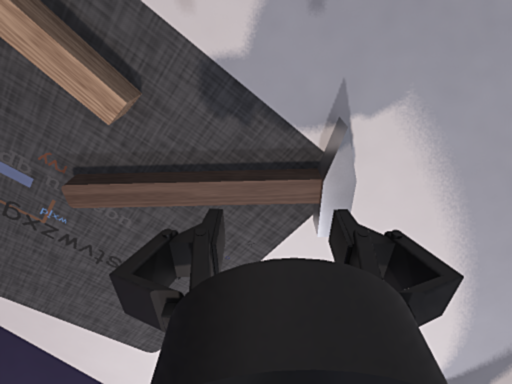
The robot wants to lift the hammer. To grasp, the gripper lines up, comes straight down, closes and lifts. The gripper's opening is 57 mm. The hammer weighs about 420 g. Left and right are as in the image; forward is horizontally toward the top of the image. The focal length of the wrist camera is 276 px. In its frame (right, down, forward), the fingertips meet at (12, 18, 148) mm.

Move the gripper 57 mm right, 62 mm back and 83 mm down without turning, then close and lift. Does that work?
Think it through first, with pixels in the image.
Open fingertips: (301, 221) and (364, 222)
Their height above the table: 7 mm
Way in: clear.
The fingers overlap it by 18 mm from their tips.
Width at the pads: 25 mm
Once gripped, the pads press on it head-on.
Weight: about 420 g
Center of mass: (316, 190), 38 mm horizontally from the middle of where it's gripped
The pads can hold that.
Answer: Yes

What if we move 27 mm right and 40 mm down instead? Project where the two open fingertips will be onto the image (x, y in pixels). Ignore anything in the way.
(271, 187) and (358, 187)

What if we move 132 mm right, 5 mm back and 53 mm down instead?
(420, 184) and (501, 184)
